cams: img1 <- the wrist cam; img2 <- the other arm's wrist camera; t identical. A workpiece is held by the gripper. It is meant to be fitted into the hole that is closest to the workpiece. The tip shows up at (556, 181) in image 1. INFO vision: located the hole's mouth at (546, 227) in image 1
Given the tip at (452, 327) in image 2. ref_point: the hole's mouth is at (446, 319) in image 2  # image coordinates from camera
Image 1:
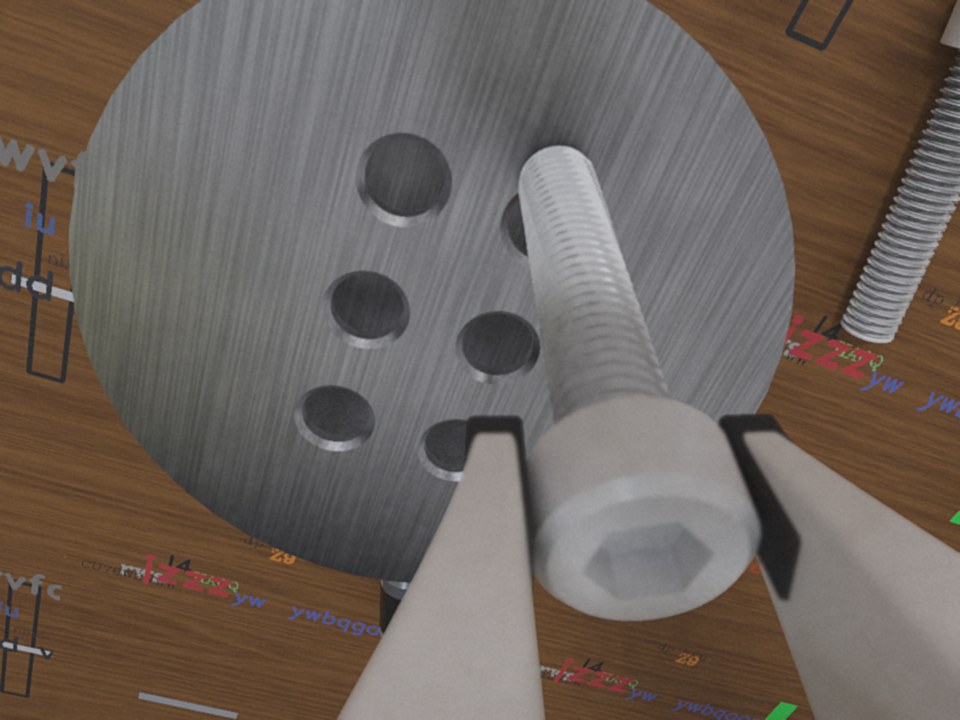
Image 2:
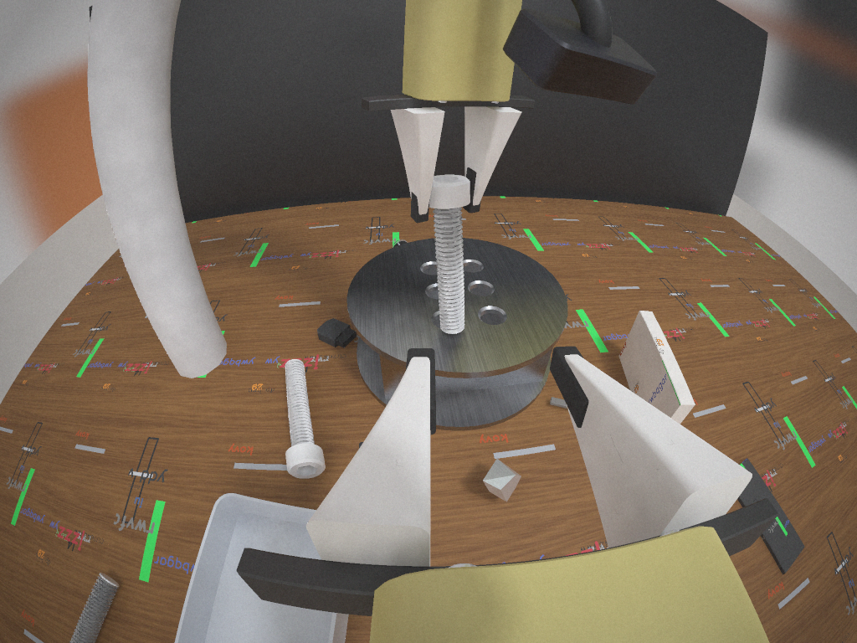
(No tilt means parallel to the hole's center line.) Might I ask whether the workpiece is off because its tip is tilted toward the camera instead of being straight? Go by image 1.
Yes
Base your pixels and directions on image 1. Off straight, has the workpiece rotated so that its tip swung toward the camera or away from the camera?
Toward the camera
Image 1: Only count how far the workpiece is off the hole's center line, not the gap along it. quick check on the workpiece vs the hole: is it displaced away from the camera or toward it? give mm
toward the camera, 12 mm
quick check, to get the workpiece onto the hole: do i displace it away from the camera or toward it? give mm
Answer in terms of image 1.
away from the camera, 12 mm
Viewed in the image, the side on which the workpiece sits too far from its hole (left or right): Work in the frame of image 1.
Right
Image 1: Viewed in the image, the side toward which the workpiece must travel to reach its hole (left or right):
Left
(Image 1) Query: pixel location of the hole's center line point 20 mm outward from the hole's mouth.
(553, 257)
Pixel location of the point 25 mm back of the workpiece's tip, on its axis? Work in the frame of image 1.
(567, 228)
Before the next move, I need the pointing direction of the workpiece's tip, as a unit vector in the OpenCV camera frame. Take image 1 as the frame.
[-0.02, -0.62, 0.78]
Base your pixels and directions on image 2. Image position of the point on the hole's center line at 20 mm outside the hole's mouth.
(447, 299)
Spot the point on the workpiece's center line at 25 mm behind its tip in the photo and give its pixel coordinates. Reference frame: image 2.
(451, 300)
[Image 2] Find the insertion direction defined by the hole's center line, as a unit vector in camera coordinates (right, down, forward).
[0.00, 0.76, 0.65]
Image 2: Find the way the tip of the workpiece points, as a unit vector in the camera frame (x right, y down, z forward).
[0.07, 0.82, 0.56]
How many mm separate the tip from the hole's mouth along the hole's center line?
2 mm
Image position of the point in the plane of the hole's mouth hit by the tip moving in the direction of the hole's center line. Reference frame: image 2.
(452, 329)
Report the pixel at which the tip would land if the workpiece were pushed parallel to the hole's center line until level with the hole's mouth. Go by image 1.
(555, 178)
